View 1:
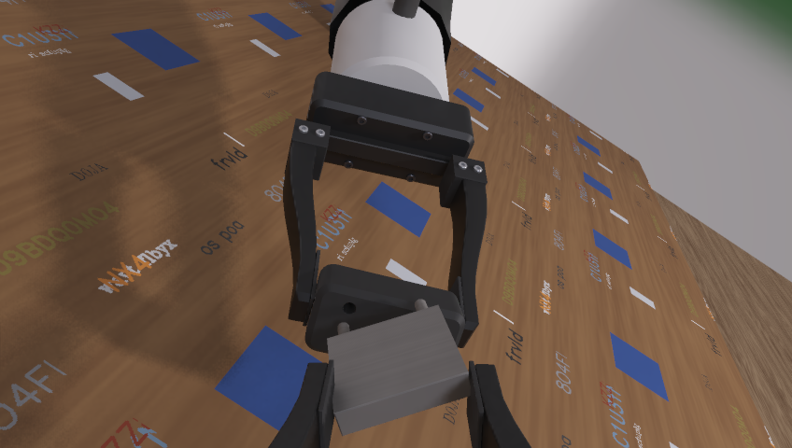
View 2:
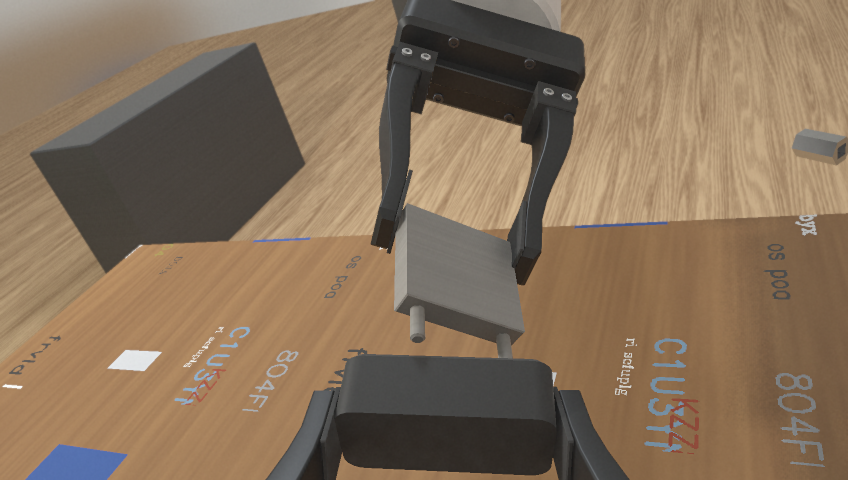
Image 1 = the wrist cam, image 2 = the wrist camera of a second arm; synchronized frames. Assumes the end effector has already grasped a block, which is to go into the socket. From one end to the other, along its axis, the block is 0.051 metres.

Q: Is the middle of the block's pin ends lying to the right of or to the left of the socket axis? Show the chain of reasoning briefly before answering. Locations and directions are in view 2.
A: Tip at [463, 353], socket at [452, 367]
Gap along the axis ≈ 3.2 mm
Pushed straight in, it lands at [463, 363]
Its miss has a component of 10.0 px to the right
Scale that way ≈ 3.63 px/mm
Offset = 10.0 / 3.63 = 2.8 mm
So: Right
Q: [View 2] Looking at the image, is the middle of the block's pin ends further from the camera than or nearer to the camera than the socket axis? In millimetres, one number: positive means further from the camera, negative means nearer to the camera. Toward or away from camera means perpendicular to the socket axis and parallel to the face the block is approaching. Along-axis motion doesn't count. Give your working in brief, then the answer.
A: View 2: tip at [463, 353], socket at [452, 367]
View 1: tip at [381, 314], socket at [387, 317]
Let g be the gap along the axis, d the offset away from view 2's camera, and s the offset to the right in view 2
s ≈ 2.7 mm
In view 2 it looks 3.9 mm out along the axis: 0.81 g - 0.58 d + 0.01 s = 3.9
In view 1 it looks -1.0 mm out along the axis: 0.48 g + 0.84 d - 0.27 s = -1.0
Solving: g = 3.2 mm, d = -2.2 mm
So: -2.2
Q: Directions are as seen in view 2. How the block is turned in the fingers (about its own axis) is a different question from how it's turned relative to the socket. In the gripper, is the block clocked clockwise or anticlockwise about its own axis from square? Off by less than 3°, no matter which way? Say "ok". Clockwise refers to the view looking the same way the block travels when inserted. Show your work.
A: Across its tip, its midline runs from [411, 337] to [512, 368]
Square in the fingers, that would run from [406, 346] to [519, 360]
So it's rolled about 14° anticlockwise
So: Anticlockwise
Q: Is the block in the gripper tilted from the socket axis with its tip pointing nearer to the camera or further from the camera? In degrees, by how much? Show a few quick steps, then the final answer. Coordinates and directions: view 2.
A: Tip at [463, 353]
50 mm back along its center line: [454, 232]
If it were straight, that would be at [468, 231]
The difference has a component of 0.4 px further from the camera
At about 2.19 px/mm, that's 0.4 / 2.19 = 0.2 mm
Its tail end leans asin(0.2 / 50) = 0° that way
So: 0°
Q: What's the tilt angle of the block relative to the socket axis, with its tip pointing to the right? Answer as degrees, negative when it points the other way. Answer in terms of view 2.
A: 6
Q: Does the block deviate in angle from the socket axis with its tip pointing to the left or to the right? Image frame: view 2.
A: Right
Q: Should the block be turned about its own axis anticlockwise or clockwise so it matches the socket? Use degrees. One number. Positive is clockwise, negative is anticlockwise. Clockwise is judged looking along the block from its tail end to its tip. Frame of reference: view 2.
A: 30
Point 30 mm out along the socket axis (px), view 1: [391, 362]
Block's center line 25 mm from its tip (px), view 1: [391, 353]
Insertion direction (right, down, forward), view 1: [-0.07, -0.33, 0.94]
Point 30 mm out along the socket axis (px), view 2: [457, 287]
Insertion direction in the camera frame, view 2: [-0.07, 0.68, -0.73]
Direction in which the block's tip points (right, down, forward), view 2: [0.02, 0.68, -0.73]
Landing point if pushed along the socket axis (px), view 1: [381, 310]
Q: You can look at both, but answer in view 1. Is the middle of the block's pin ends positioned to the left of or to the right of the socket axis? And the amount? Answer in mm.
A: 2.0 mm left
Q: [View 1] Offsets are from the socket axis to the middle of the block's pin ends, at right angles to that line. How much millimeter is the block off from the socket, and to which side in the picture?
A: 2.0 mm to the left
